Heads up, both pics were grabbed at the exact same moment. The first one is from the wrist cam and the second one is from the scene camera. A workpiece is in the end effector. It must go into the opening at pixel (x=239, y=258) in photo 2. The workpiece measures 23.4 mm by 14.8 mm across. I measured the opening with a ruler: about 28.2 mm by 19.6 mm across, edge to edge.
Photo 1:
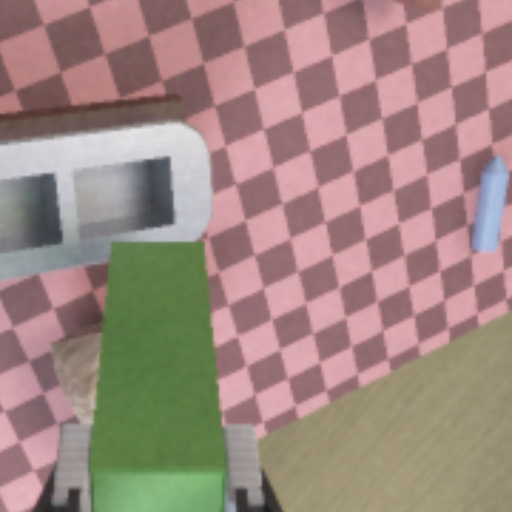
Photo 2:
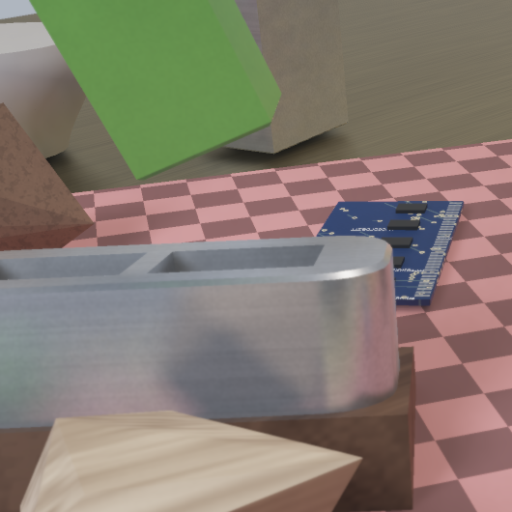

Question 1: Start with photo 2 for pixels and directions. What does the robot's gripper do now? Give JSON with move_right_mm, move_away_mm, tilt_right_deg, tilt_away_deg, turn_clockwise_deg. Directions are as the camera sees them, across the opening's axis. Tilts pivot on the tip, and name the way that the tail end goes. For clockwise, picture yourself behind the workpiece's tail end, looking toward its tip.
{"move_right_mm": 2.4, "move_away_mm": 13.7, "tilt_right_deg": 23, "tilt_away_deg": 9, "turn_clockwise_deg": -2}
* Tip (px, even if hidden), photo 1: (157, 265)
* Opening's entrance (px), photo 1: (125, 198)
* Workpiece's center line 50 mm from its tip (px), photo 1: (157, 383)
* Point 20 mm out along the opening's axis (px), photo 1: (149, 211)
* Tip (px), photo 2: (213, 139)
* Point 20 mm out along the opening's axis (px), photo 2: (228, 143)
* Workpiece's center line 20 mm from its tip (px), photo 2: (147, 21)
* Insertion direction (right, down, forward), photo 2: [0.04, 0.96, 0.29]
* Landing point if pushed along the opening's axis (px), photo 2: (227, 274)
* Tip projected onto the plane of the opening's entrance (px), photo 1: (130, 246)
